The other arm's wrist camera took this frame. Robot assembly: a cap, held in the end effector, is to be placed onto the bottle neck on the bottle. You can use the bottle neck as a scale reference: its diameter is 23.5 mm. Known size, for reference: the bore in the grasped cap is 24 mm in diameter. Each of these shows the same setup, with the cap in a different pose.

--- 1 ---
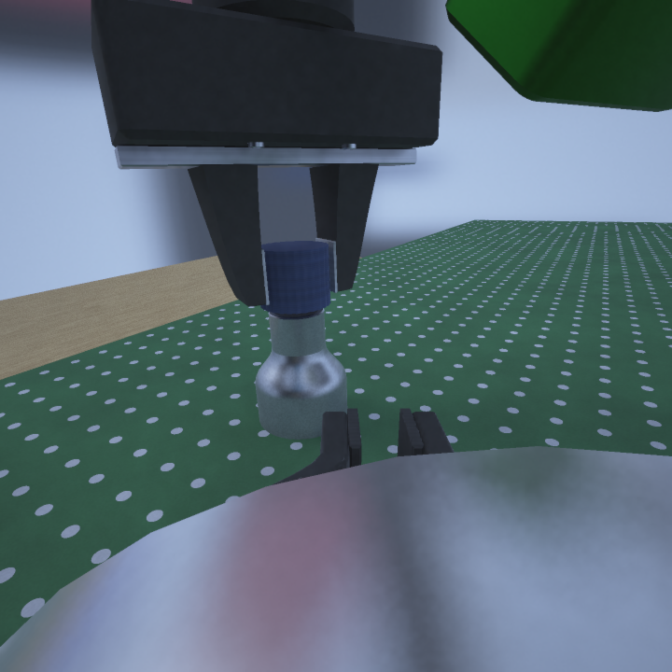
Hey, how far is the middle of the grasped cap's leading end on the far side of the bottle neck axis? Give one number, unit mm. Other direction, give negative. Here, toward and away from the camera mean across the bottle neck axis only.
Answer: 0.0

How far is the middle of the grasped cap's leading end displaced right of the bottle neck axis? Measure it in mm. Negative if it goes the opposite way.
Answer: 0.0

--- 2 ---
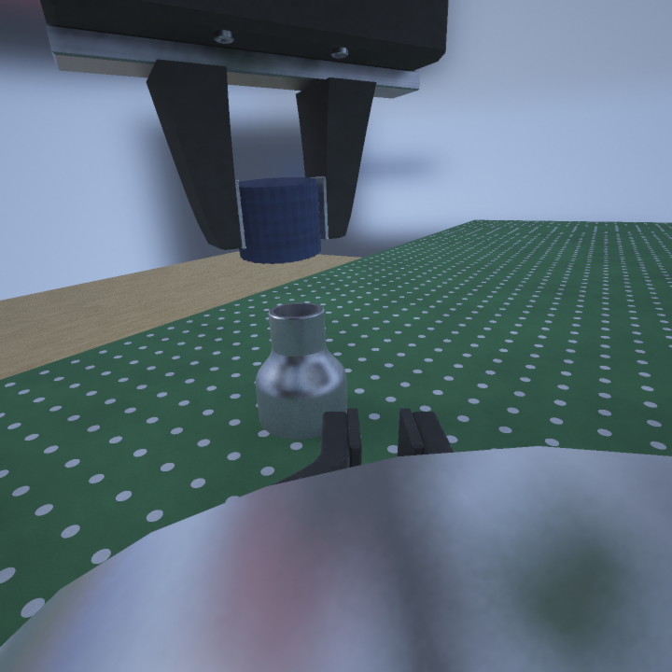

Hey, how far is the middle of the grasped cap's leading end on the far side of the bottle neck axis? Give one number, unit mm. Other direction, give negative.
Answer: -14.8

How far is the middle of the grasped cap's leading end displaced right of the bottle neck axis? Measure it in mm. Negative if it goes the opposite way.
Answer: -4.2

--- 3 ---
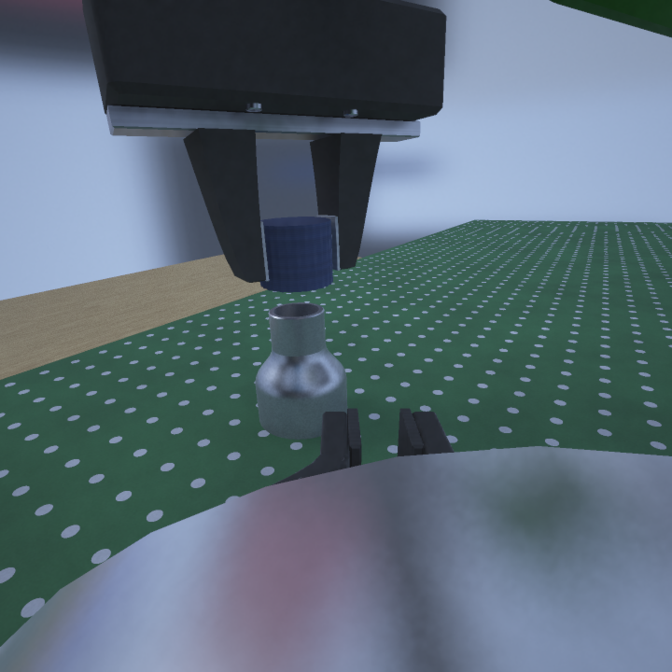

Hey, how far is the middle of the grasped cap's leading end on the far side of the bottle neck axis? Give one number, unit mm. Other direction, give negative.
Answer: -2.9

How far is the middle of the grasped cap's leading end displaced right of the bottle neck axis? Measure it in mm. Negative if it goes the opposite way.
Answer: +1.1

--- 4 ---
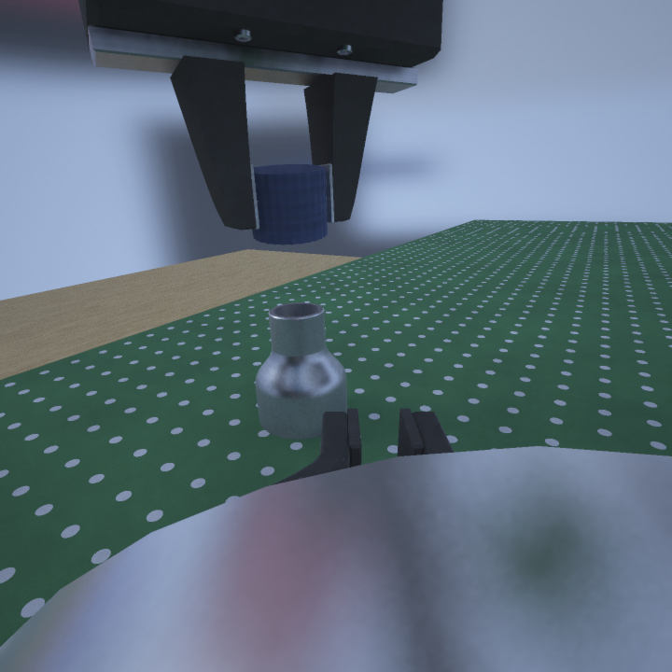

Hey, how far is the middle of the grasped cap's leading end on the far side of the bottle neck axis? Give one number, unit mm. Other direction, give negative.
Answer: -0.1

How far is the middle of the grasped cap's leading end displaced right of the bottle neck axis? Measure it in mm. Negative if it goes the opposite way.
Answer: -0.2
